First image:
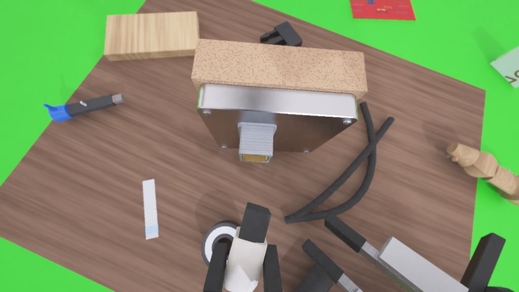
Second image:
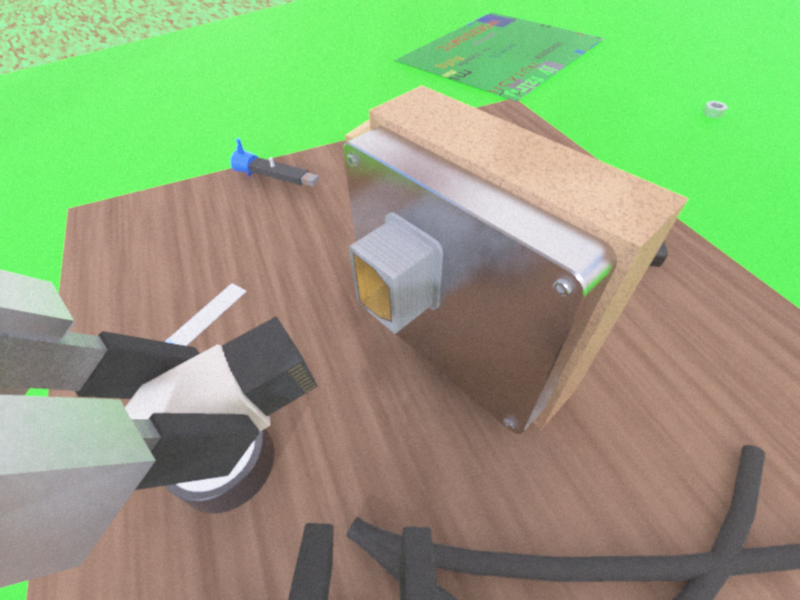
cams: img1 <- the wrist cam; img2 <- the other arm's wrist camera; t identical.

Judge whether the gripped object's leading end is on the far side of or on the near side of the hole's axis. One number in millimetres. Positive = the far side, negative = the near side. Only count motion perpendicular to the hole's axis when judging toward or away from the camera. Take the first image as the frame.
-1
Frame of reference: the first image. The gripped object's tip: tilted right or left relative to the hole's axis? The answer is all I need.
right
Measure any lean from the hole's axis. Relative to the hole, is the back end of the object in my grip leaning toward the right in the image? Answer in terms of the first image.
No
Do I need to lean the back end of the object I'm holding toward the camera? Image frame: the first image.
Yes.
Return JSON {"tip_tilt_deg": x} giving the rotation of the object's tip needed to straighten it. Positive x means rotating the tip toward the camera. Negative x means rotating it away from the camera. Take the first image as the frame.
{"tip_tilt_deg": -7}
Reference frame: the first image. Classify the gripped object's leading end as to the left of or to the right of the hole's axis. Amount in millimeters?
right, 4 mm
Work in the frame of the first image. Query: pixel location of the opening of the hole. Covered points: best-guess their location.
[255, 158]
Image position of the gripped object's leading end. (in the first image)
[258, 208]
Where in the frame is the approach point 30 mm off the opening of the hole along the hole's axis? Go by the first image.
[252, 206]
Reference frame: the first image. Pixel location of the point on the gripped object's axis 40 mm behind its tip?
[239, 277]
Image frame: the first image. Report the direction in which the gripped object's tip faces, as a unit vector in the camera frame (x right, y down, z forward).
[0.27, -0.95, 0.14]
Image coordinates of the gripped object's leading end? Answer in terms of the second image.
[299, 355]
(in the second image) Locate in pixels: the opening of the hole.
[373, 291]
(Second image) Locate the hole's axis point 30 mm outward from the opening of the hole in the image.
[294, 347]
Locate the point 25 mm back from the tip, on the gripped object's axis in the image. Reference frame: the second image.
[215, 402]
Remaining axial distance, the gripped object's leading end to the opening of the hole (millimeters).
31 mm
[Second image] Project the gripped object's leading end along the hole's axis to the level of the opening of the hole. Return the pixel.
[380, 296]
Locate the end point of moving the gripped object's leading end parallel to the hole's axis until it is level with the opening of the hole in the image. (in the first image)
[260, 158]
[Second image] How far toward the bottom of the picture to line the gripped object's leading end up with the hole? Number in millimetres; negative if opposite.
-3
